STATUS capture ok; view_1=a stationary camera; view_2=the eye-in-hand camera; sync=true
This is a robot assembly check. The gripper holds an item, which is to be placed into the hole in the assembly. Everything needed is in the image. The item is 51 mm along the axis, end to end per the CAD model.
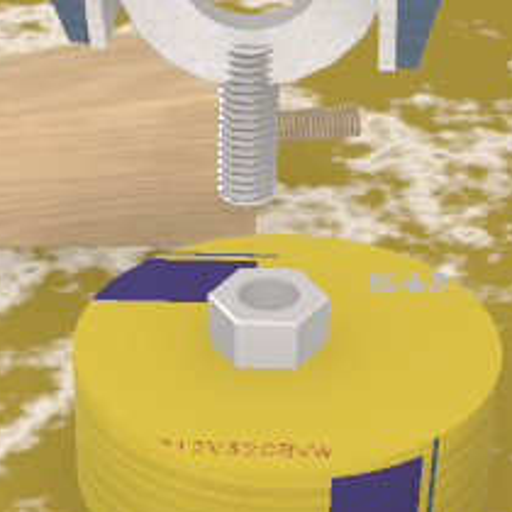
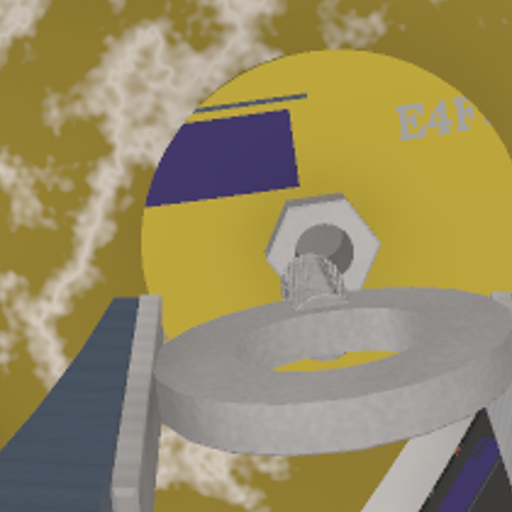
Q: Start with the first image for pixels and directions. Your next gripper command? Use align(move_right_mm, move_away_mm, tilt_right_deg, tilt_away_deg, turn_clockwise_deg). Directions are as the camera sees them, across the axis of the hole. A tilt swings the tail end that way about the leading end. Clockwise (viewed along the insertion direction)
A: align(3.3, 0.2, 0, 0, 0)
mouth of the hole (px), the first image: (268, 294)
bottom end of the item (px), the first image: (247, 192)
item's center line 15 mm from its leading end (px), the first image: (249, 89)
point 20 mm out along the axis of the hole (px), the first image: (272, 164)
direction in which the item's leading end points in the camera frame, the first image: [0.03, 0.77, 0.64]
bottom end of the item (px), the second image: (310, 282)
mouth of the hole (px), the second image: (324, 252)
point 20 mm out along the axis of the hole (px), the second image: (338, 283)
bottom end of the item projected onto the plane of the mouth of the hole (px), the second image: (302, 257)
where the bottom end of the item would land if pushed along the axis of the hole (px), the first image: (244, 294)

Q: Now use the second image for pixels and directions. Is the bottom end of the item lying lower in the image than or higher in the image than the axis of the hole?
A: lower

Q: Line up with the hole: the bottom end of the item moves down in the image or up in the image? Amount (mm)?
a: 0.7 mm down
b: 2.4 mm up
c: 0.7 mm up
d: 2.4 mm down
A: c
